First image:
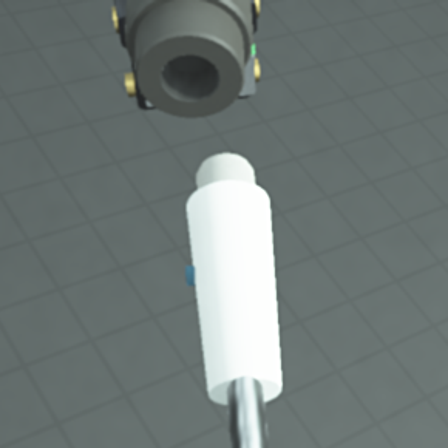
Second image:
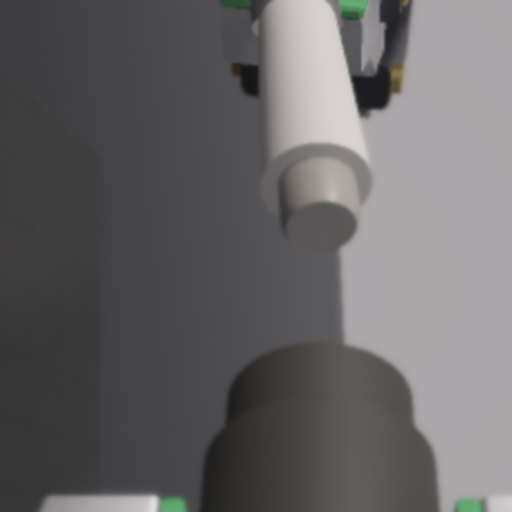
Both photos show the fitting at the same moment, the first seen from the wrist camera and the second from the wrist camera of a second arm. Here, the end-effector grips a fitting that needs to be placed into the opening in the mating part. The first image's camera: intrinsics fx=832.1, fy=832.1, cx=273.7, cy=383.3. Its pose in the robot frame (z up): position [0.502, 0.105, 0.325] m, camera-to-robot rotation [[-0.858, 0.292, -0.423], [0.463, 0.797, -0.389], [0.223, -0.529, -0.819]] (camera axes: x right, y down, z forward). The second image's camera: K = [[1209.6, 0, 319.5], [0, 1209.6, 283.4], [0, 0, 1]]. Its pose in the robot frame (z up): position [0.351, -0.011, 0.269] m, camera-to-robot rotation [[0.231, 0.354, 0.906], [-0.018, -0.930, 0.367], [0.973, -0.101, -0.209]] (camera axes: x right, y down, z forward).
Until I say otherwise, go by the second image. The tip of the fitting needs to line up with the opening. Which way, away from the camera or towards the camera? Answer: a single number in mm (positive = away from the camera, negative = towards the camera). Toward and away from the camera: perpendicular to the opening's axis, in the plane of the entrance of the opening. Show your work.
The second image: tip at (321, 227), opening at (319, 402)
The first image: tip at (224, 169), opening at (190, 79)
Let g be the gap along the axis, d the offset away from the second image's camera, and s the offset to the right in the second image
s ≈ 0.2 mm
In the second image it looks 16.2 mm out along the axis: 0.76 g - 0.65 d = 16.2
In the first image it looks 4.4 mm across the axis (right is positive): -1.0 d - 0.06 s = 4.4
Solving: g = 17.5 mm, d = -4.4 mm
Final answer: 4.4

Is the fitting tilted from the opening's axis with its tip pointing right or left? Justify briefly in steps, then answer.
Tip at (321, 227)
30 mm back along its center line: (298, 39)
If it were straight, that would be at (321, 48)
The difference has a component of 22.5 px left
At about 9.03 px/mm, that's 22.5 / 9.03 = 2.5 mm
Its back end leans asin(2.5 / 30) = 5° that way, so its tip points right
Final answer: right

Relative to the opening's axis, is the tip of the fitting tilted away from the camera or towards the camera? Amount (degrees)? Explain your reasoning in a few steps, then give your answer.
Tip at (321, 227)
30 mm back along its center line: (298, 39)
If it were straight, that would be at (321, 48)
The difference has a component of 9.7 px towards the camera
At about 7.73 px/mm, that's 9.7 / 7.73 = 1.3 mm
Its back end leans asin(1.3 / 30) = 2° that way, so its tip points away from the camera
Final answer: 2° away
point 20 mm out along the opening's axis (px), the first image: (191, 186)
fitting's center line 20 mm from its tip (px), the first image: (236, 299)
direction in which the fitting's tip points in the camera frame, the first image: [-0.10, -0.92, 0.38]
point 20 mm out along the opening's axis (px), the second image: (319, 244)
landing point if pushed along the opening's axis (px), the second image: (322, 367)
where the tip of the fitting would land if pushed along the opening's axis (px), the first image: (221, 77)
